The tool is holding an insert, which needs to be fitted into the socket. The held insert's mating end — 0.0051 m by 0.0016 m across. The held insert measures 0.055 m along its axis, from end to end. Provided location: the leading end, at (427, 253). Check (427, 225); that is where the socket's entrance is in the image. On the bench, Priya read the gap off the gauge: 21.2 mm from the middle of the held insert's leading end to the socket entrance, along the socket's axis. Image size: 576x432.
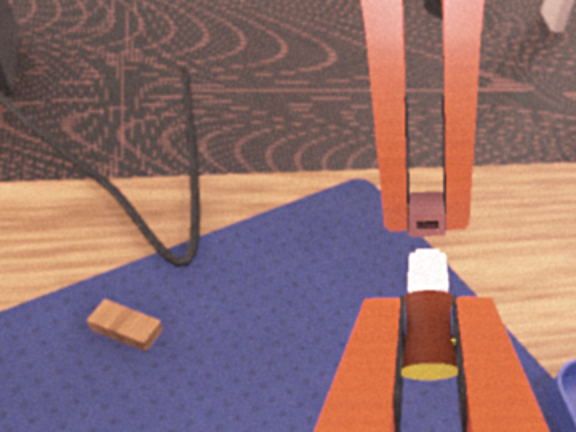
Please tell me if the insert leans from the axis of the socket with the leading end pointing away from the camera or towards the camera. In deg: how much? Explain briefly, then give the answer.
Leading end at (427, 253)
50 mm back along its center line: (429, 357)
If it were straight, that would be at (429, 357)
The difference has a component of 0.0 px away from the camera
At about 5.65 px/mm, that's 0.0 / 5.65 = 0.0 mm
Its back end leans asin(0.0 / 50) = 0° that way
Answer: 0°
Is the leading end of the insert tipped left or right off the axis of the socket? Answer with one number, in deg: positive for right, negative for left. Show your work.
Leading end at (427, 253)
50 mm back along its center line: (429, 357)
If it were straight, that would be at (429, 357)
The difference has a component of 0.0 px right
At about 6.39 px/mm, that's 0.0 / 6.39 = 0.0 mm
Its back end leans asin(0.0 / 50) = 0° that way
Answer: 0
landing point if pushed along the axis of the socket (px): (427, 225)
